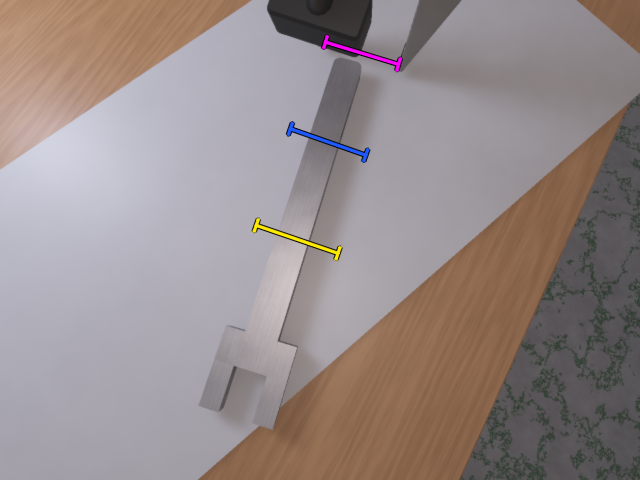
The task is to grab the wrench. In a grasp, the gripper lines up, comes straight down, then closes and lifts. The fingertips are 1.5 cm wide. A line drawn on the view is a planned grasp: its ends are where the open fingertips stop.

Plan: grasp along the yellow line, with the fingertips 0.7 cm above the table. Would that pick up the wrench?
Yes
